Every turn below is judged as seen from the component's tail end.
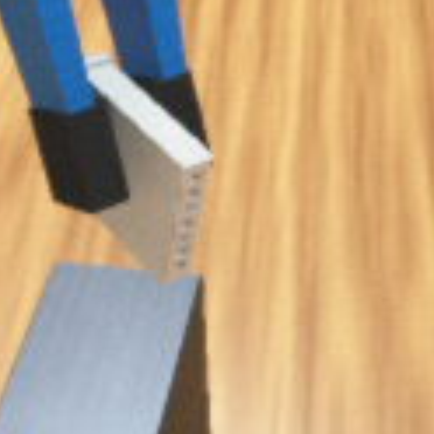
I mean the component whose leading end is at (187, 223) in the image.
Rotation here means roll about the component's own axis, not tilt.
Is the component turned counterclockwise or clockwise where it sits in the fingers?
Counterclockwise

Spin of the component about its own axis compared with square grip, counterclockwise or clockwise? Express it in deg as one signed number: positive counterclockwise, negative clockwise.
+5

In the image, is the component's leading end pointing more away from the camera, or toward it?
Toward
